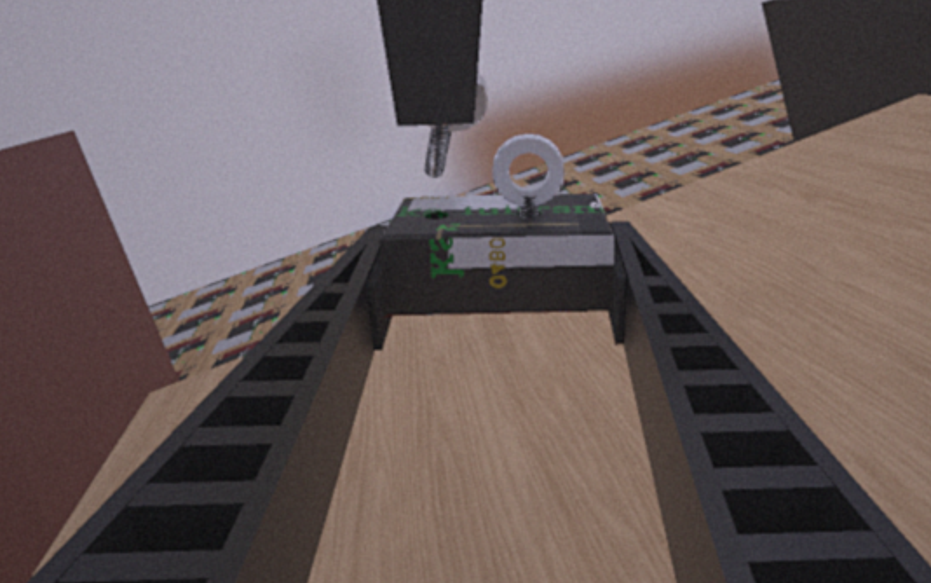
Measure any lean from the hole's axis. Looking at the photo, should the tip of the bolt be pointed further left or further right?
It should be pointed further right.
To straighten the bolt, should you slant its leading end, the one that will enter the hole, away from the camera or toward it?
toward
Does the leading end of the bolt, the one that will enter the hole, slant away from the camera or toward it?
away
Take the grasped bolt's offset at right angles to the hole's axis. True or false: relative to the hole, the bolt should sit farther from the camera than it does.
True
